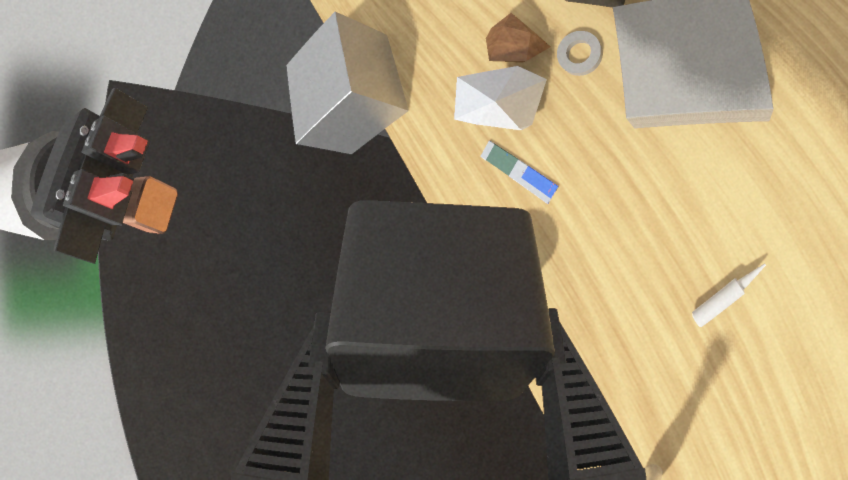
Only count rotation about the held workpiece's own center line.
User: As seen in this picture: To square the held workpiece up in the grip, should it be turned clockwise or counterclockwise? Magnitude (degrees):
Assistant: counterclockwise, 5°
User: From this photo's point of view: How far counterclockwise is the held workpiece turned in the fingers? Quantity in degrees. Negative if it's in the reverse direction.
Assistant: -5
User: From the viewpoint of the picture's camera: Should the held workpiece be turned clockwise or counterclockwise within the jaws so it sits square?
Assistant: counterclockwise
